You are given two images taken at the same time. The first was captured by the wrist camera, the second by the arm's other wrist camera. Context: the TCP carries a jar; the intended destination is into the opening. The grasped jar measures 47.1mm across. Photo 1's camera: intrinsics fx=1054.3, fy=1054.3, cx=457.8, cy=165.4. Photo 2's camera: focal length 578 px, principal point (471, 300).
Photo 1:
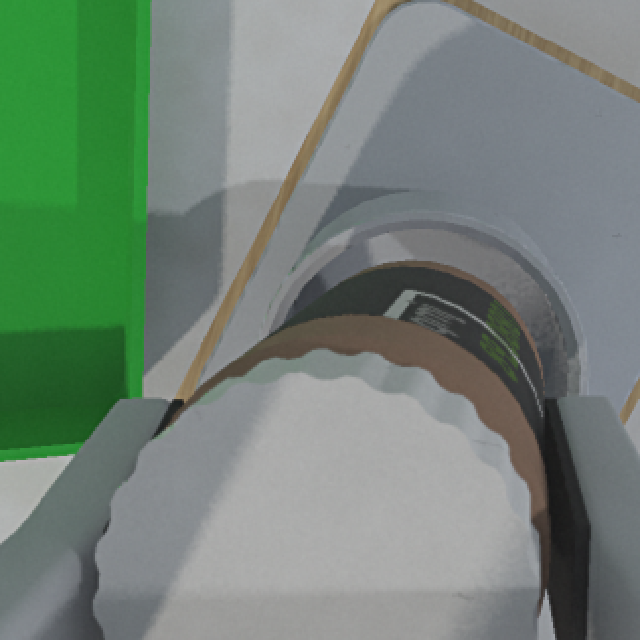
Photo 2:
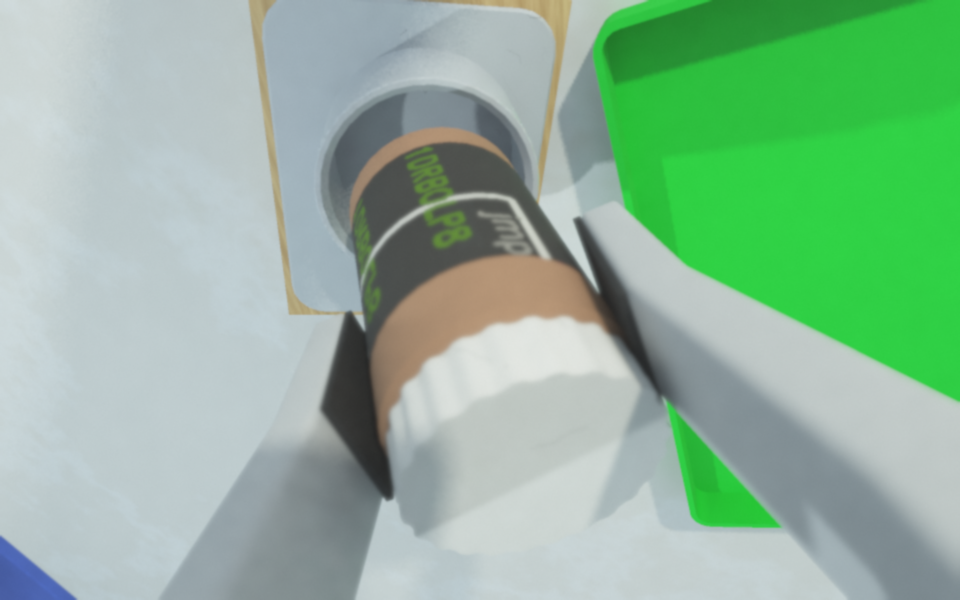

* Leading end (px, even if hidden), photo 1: (415, 387)
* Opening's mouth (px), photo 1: (421, 377)
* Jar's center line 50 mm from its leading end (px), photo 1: (373, 473)
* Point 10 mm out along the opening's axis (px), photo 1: (421, 394)
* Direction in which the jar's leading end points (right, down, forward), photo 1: [0.07, -0.02, 1.00]
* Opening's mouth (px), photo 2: (428, 193)
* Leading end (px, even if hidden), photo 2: (435, 207)
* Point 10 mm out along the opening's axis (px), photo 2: (430, 209)
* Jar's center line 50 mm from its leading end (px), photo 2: (479, 321)
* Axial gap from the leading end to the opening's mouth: 8.7 mm
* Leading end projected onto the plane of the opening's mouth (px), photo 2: (434, 194)
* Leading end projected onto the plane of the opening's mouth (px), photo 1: (415, 373)
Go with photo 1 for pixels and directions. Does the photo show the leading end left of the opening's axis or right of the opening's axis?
Left
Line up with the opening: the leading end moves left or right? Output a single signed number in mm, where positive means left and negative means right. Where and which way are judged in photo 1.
-1.2
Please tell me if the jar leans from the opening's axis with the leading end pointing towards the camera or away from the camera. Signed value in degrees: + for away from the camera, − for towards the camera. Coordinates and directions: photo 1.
+4
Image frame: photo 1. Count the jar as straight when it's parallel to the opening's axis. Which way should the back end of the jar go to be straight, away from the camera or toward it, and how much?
Away from the camera, 4 degrees.
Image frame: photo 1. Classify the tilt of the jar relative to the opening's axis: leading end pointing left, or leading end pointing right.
Right
